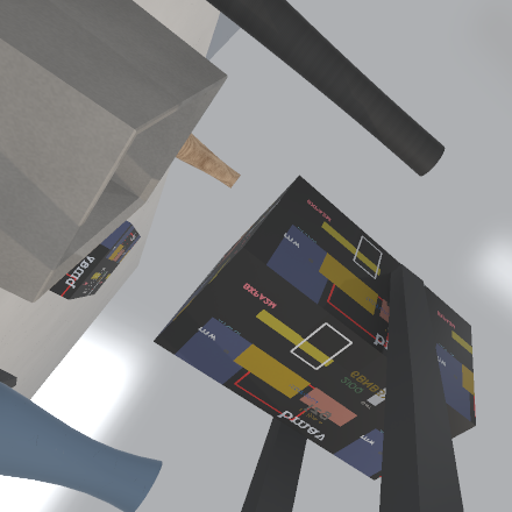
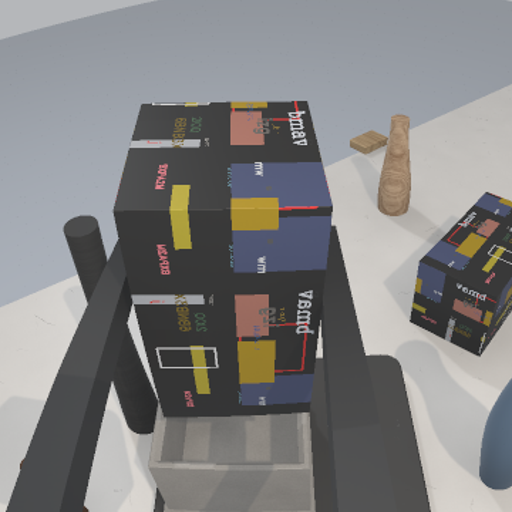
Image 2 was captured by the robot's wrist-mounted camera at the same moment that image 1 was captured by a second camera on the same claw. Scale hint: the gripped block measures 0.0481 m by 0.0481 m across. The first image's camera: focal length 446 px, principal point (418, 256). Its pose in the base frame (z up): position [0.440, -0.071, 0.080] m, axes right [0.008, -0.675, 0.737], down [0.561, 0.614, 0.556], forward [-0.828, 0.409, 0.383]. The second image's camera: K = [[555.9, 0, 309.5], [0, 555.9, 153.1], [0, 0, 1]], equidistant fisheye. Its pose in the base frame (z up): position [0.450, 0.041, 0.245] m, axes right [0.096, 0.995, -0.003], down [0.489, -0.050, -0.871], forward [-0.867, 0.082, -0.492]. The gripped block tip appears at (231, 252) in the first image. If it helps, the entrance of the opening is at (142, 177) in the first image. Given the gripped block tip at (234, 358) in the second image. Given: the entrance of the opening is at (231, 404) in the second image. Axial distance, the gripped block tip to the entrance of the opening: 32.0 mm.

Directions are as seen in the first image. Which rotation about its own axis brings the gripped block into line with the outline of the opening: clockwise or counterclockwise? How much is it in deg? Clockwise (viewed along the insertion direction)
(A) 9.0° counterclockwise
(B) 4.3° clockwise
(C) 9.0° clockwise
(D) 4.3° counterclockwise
B

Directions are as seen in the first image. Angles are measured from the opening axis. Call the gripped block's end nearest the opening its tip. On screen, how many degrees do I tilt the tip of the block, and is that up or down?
5.2°, down

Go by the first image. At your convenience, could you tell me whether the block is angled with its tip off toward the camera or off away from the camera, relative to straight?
Away

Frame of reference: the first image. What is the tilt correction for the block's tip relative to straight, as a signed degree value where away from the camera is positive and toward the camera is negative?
-1.5°

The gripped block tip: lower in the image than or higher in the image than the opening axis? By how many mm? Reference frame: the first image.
4.6 mm lower

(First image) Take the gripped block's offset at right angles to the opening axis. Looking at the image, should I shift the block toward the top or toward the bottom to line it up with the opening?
Shift it toward the top of the image.
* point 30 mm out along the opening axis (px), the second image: (222, 358)

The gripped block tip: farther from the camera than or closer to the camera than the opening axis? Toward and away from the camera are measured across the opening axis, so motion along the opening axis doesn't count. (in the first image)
farther

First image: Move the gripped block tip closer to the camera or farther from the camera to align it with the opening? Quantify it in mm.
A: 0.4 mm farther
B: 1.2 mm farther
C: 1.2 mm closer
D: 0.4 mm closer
C
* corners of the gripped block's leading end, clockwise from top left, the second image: (170, 308), (294, 305), (309, 412), (163, 417)
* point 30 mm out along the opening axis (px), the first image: (234, 236)

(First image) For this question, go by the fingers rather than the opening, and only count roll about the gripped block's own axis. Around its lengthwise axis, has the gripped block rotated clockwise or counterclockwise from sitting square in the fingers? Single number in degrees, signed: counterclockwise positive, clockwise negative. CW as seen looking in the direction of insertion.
5.0
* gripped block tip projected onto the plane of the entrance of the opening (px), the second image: (242, 408)
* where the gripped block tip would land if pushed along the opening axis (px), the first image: (132, 190)
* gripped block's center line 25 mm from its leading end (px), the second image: (231, 314)
